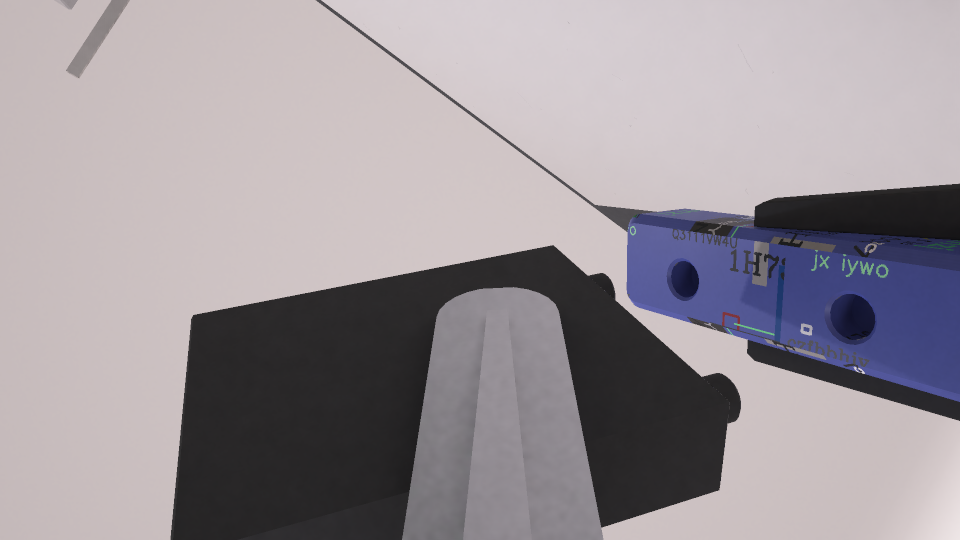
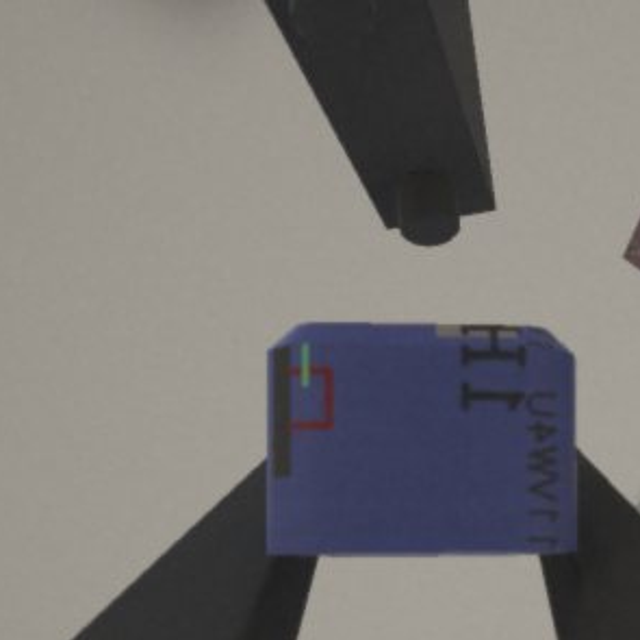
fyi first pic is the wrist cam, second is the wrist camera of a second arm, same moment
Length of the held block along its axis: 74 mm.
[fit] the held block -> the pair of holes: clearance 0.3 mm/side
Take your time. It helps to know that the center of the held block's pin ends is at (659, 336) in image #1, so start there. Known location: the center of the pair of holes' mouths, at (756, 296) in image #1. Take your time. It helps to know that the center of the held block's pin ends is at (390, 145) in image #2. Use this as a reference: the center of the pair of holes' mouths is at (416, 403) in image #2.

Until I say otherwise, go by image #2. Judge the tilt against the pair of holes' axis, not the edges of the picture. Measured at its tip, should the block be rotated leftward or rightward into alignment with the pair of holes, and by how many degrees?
Leftward, 5°

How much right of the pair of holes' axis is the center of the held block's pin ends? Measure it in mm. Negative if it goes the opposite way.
-3

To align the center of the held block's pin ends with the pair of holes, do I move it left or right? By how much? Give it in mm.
3 mm right

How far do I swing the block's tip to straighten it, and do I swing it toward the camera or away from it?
14°, away from the camera

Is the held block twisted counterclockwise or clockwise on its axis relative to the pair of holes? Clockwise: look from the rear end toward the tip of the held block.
clockwise

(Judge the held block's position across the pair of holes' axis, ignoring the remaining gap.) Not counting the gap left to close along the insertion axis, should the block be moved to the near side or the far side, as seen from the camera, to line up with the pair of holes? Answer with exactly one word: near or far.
far

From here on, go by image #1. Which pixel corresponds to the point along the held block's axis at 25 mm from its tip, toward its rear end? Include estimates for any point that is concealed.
(521, 370)

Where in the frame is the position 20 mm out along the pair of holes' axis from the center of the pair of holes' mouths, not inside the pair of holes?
(680, 313)

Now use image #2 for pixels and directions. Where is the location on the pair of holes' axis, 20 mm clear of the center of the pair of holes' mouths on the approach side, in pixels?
(415, 214)

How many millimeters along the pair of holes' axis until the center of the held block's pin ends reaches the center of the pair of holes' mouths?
27 mm

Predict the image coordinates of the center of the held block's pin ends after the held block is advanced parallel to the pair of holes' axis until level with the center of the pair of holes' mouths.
(391, 400)

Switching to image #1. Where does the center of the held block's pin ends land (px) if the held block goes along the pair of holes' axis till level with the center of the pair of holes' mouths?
(763, 311)

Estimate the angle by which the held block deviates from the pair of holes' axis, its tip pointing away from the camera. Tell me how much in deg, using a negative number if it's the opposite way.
-15

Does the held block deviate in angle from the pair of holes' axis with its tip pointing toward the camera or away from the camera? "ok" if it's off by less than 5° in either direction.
toward

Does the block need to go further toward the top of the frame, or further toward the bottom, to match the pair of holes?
Further toward the top

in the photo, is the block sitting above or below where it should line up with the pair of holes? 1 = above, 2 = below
2
